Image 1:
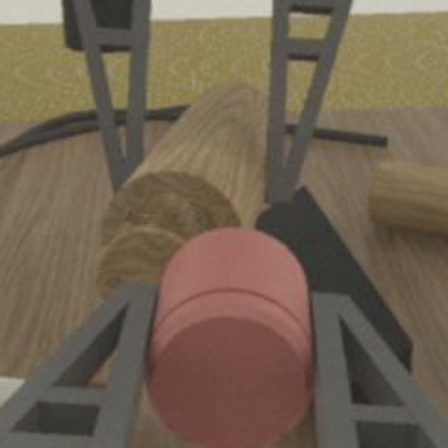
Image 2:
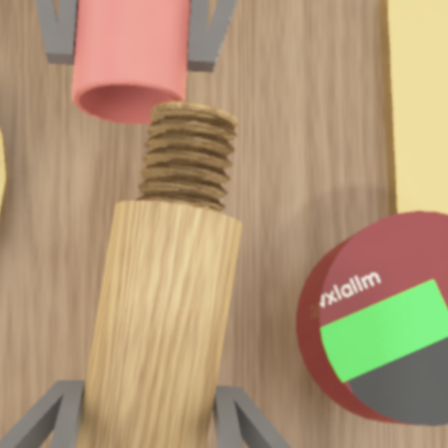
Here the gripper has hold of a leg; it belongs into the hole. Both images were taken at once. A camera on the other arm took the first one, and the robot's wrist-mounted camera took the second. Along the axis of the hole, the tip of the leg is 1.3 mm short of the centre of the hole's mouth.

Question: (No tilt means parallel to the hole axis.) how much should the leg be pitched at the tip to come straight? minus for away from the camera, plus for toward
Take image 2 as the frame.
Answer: -5°
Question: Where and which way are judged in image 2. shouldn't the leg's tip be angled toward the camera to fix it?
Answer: no
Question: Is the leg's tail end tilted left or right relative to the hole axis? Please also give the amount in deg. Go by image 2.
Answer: left, 6°
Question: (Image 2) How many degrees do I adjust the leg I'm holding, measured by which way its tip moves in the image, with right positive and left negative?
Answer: -6°
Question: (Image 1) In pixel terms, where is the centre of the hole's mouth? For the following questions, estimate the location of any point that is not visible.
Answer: (234, 293)
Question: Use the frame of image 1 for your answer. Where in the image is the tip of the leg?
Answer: (149, 282)
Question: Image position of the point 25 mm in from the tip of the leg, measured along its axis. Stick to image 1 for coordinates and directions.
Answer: (179, 227)
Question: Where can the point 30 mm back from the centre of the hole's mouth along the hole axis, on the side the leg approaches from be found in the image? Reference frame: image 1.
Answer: (239, 212)
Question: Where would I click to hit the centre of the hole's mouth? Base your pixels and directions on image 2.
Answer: (128, 104)
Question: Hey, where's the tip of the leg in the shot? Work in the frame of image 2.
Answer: (194, 115)
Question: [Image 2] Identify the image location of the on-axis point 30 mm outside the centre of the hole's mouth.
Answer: (116, 272)
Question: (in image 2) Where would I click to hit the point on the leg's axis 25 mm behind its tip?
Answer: (171, 255)
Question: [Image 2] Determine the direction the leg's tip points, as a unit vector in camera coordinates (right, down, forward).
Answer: [0.16, -0.99, 0.01]
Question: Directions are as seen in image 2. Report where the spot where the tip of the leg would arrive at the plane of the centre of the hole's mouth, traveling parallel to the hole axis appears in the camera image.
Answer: (195, 107)
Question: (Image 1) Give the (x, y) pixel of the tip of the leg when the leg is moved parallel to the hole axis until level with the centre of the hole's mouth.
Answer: (148, 286)
